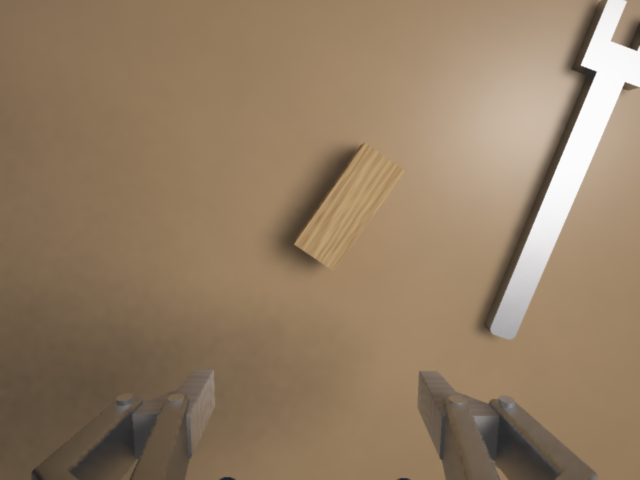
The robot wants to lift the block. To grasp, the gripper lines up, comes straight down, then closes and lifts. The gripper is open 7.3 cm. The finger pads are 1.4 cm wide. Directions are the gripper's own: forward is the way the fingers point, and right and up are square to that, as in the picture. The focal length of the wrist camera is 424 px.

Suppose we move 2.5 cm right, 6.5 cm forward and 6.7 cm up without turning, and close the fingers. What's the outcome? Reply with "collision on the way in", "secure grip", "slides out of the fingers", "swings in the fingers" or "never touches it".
secure grip
